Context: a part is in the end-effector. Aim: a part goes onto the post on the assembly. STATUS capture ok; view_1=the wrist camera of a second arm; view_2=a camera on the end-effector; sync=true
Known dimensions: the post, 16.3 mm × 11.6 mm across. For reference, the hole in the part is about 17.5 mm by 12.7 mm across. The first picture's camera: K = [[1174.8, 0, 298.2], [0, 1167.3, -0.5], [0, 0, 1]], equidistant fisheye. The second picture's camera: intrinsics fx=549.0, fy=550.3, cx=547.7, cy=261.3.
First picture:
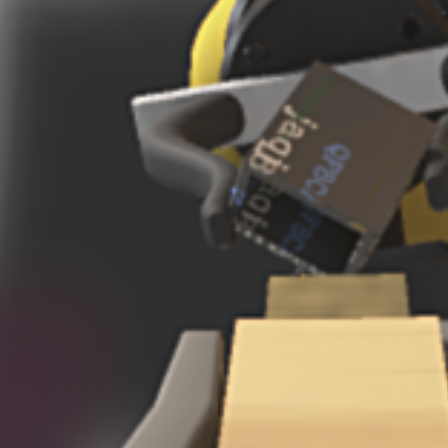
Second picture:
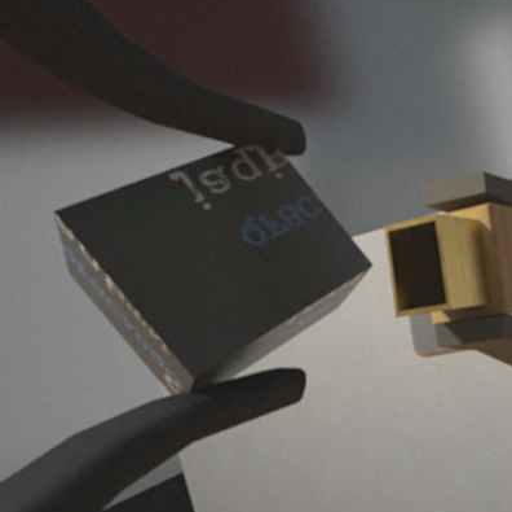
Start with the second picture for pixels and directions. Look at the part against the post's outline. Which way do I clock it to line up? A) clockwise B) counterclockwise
A
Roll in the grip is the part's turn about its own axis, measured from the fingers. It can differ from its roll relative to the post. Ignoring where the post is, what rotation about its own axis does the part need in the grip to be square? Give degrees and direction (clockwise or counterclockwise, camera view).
26.4° clockwise
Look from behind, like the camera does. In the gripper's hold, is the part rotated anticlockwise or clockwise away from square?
It's rotated anticlockwise by 26.4 degrees.
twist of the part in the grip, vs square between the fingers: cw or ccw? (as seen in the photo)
ccw
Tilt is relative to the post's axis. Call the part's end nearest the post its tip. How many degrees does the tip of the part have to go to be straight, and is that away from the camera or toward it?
16.2°, away from the camera
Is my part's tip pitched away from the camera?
No.
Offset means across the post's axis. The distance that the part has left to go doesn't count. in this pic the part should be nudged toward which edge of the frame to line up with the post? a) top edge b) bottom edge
b
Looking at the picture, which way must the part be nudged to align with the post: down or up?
Down
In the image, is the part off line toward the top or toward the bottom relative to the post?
Toward the top
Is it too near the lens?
No
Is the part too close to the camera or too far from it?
Too far
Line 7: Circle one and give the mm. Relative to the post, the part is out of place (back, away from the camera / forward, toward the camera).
Back, away from the camera, 2.0 mm
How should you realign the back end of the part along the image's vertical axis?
Tilt it up
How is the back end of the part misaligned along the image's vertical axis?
Tilted down
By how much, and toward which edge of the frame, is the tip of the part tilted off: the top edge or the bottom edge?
29.4° toward the top edge
